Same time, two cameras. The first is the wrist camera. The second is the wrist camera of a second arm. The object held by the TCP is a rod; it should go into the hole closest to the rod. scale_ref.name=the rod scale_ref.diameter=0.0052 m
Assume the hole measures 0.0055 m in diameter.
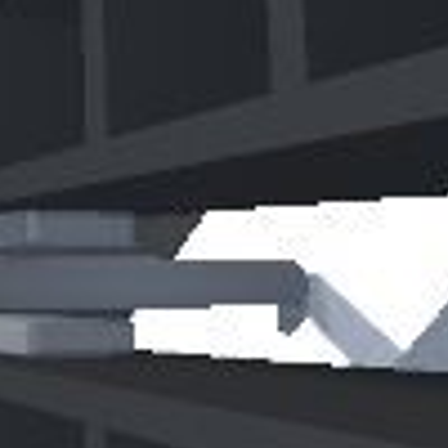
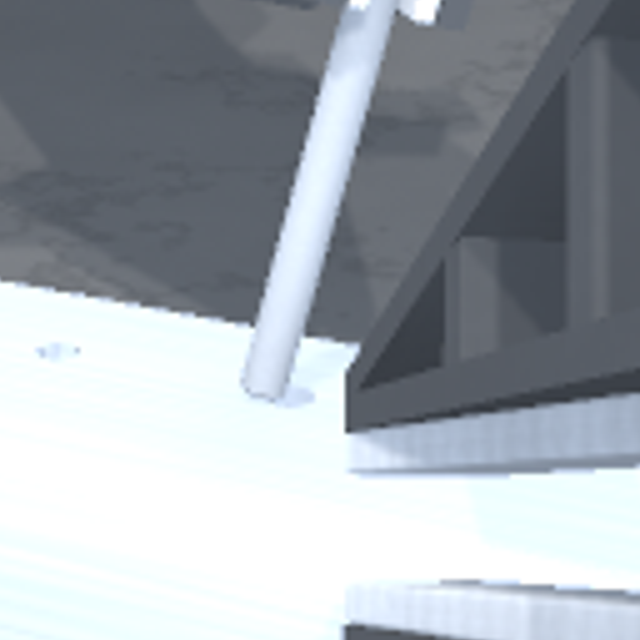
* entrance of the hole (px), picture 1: (291, 311)
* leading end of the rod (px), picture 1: (297, 283)
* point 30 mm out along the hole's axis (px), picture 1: (78, 243)
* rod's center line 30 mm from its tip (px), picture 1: (74, 283)
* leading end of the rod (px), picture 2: (261, 391)
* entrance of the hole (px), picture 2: (290, 396)
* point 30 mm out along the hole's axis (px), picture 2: (299, 132)
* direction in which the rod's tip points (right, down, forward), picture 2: [-0.25, 0.88, 0.40]
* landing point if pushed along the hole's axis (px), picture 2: (261, 396)
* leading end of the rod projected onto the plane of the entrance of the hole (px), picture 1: (301, 285)
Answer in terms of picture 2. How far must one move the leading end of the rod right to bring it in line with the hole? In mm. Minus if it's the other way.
3.2
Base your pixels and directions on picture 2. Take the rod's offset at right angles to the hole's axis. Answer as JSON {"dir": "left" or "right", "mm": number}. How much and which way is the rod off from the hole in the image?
{"dir": "left", "mm": 3.2}
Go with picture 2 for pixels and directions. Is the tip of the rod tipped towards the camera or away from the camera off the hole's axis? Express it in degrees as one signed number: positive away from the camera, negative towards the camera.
-4.2
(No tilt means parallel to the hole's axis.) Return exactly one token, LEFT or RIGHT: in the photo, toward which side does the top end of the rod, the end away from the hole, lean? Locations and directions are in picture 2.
RIGHT
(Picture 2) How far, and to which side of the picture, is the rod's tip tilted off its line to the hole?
13.3° to the left
